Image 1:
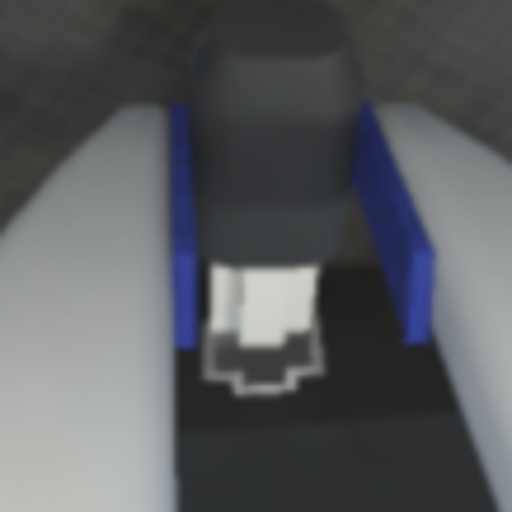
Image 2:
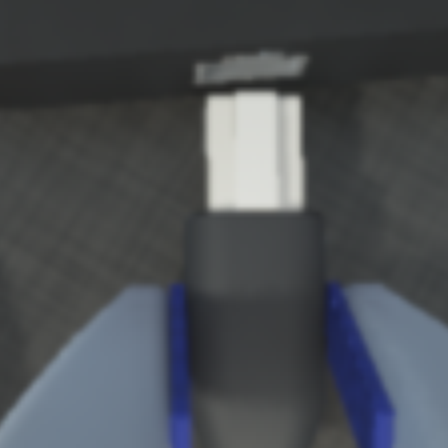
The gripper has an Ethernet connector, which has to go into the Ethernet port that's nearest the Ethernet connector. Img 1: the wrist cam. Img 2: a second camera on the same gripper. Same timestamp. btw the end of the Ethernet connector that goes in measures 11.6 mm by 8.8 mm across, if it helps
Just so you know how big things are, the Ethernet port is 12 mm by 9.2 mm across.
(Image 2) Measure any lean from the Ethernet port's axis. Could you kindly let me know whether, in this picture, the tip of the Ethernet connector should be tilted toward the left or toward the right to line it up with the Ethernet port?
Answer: The tip should be tilted toward the left.
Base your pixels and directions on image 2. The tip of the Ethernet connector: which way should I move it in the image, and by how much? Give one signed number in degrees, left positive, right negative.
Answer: 5°
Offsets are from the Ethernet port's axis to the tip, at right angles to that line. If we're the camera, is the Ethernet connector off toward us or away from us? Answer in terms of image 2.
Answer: away from us
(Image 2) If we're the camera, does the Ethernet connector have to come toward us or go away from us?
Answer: toward us
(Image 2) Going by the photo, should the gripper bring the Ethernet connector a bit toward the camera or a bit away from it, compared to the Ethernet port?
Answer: A bit toward the camera, 3.1 mm.
